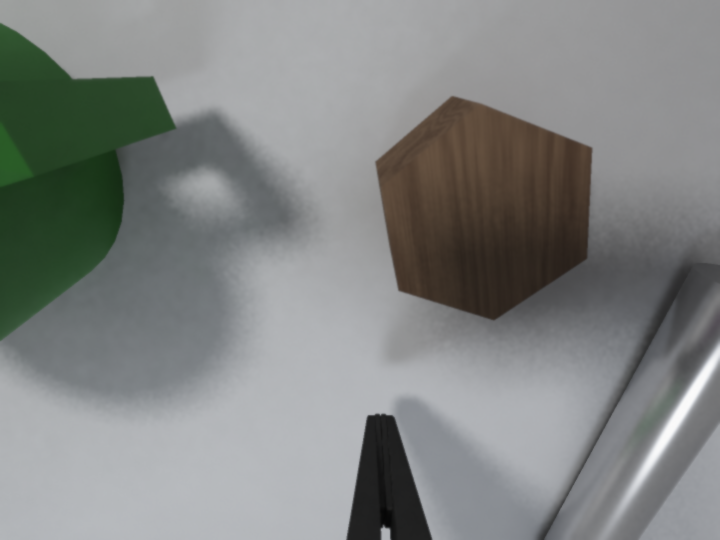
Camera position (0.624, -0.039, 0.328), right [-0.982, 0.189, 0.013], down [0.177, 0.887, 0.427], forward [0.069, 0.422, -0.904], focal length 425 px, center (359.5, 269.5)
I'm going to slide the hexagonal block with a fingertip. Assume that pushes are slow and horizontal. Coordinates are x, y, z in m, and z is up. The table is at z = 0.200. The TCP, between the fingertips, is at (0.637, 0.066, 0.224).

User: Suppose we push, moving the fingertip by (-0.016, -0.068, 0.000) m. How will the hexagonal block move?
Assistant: It slides, and turns clockwise by about 30° (seen from above).

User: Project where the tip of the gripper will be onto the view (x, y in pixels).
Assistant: (395, 220)

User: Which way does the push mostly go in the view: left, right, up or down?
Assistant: up

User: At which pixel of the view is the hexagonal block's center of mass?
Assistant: (472, 206)

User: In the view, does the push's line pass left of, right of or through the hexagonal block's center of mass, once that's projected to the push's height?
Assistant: Left of it
